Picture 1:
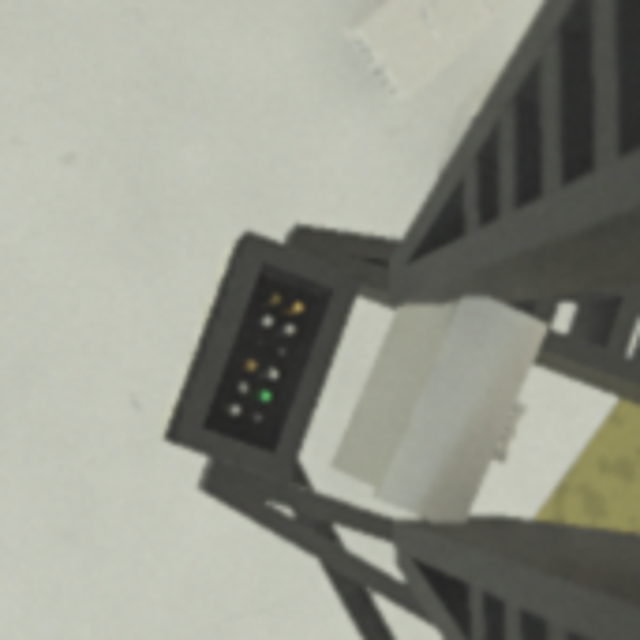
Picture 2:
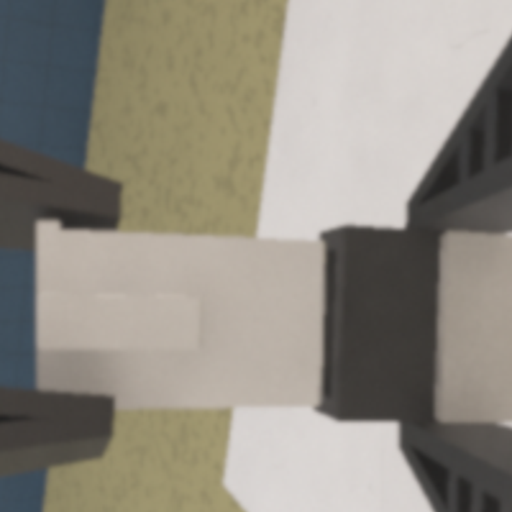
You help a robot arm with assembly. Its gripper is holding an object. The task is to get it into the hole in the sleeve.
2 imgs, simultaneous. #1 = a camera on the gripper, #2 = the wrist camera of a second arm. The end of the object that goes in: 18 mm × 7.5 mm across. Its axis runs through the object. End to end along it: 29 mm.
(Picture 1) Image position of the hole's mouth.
[268, 358]
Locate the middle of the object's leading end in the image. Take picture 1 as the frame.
[395, 400]
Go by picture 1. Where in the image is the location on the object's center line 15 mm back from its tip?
[427, 405]
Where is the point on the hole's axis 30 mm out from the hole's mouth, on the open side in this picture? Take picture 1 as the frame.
[312, 352]
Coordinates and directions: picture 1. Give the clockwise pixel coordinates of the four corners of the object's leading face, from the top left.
[396, 307], [460, 336], [394, 493], [329, 466]
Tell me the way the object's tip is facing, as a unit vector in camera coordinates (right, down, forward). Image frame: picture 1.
[-0.23, -0.06, 0.97]
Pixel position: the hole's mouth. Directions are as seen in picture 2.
[326, 322]
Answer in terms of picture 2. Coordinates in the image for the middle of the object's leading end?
[316, 321]
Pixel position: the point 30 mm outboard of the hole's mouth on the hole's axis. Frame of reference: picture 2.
[73, 313]
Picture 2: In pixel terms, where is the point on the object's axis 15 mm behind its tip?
[178, 319]
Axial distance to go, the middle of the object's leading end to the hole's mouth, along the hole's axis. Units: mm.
4.4 mm
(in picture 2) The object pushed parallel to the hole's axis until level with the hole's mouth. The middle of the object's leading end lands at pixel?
[353, 323]
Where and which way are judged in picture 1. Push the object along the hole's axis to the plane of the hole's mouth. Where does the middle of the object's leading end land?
[387, 400]
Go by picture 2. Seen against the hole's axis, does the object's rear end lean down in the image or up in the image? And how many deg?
1° down
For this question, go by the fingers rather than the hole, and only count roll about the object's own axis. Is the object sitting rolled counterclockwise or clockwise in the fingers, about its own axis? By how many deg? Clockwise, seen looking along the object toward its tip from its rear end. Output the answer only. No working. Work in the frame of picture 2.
24° clockwise
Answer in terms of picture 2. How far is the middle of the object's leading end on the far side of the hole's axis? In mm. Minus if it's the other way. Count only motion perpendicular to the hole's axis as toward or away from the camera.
-13.5
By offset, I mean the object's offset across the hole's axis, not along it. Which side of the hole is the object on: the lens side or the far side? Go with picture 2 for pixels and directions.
the lens side
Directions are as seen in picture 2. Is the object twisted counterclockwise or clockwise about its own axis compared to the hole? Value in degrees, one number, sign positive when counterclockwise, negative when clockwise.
-3
